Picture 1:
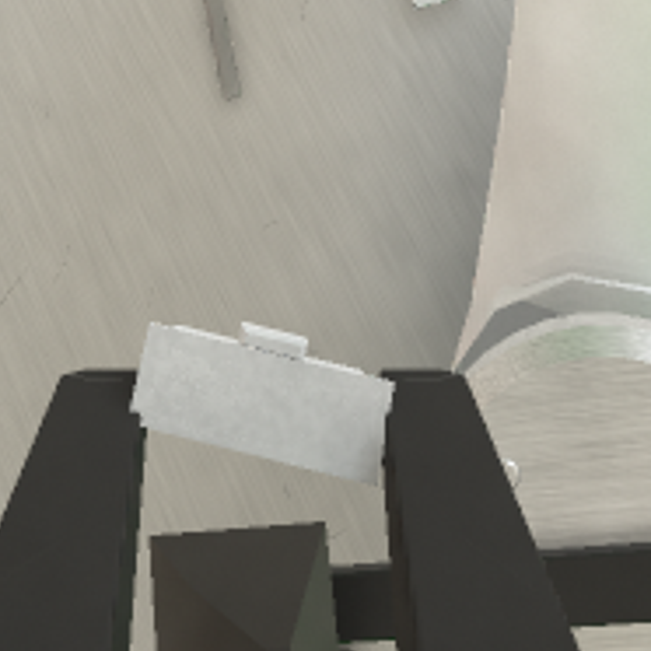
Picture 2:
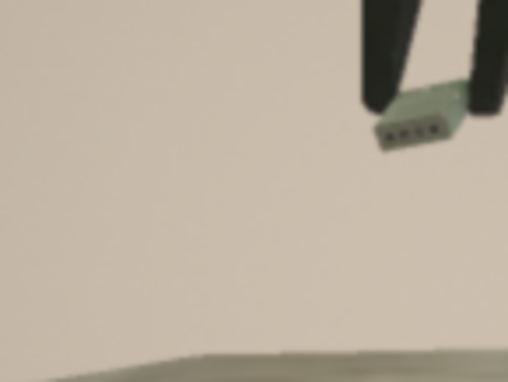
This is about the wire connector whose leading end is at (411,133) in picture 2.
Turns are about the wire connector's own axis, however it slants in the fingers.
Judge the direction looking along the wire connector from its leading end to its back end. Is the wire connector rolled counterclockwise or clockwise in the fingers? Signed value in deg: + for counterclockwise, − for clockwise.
13

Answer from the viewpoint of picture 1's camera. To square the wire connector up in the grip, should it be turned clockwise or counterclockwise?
counterclockwise

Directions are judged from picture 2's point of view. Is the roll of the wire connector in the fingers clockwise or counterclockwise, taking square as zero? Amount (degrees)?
counterclockwise, 13°

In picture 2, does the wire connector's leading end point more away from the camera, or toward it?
toward
